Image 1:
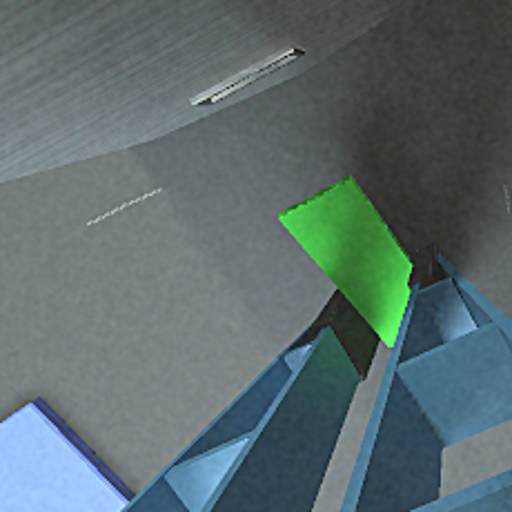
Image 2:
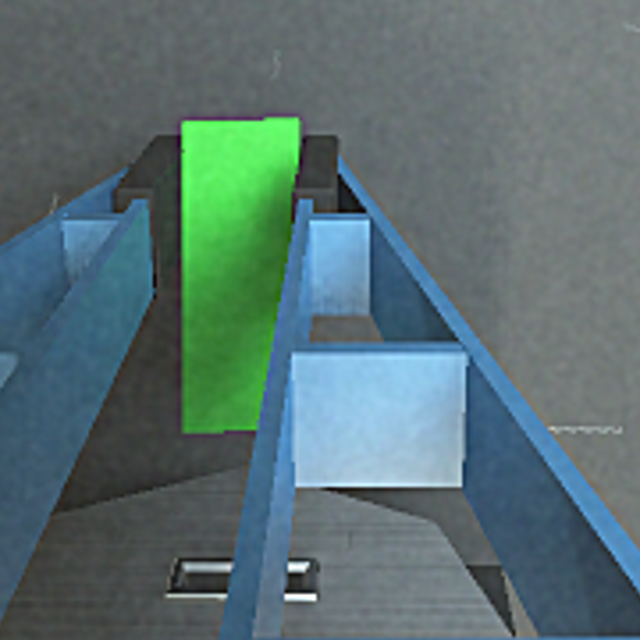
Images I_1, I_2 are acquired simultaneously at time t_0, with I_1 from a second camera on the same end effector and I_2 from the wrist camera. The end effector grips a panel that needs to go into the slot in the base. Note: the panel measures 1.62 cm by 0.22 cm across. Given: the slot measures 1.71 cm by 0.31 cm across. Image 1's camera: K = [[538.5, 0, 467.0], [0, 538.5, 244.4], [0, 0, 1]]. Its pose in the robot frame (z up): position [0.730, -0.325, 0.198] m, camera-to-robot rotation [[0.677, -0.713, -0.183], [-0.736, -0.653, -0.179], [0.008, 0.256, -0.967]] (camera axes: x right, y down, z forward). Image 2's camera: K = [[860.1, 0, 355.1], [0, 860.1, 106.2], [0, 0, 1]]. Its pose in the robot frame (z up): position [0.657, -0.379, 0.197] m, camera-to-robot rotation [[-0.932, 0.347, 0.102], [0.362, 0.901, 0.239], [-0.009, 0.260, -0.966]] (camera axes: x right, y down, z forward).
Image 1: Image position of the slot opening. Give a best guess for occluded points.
(250,79)
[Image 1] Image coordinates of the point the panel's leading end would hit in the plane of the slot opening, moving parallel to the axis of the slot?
(248,81)
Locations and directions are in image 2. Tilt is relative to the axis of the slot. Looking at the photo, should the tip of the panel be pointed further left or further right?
It should be pointed further right.
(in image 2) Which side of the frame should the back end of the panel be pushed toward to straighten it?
Left
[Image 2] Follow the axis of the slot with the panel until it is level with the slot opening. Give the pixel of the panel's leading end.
(249,570)
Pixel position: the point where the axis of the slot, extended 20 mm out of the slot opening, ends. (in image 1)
(306,179)
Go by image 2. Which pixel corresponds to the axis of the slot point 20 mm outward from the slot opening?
(238,455)
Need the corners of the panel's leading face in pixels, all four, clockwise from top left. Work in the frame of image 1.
(279,212), (350,174), (350,179), (277,217)
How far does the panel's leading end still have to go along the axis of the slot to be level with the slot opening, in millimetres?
23.4 mm
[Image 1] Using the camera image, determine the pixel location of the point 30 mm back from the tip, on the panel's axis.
(393,297)
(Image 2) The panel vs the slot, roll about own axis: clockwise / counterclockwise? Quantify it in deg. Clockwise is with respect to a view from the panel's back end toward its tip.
Counterclockwise, 1 degree
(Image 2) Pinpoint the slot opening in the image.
(243,575)
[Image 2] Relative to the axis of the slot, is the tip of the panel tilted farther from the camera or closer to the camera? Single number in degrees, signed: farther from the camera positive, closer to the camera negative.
-22
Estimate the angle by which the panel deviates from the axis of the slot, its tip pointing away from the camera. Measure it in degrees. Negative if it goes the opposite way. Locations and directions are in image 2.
-22
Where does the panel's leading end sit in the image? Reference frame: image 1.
(314,196)
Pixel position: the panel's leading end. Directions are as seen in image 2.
(244,429)
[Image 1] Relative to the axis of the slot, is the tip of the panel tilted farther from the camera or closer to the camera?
Closer
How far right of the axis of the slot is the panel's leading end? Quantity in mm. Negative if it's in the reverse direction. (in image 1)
-0.4
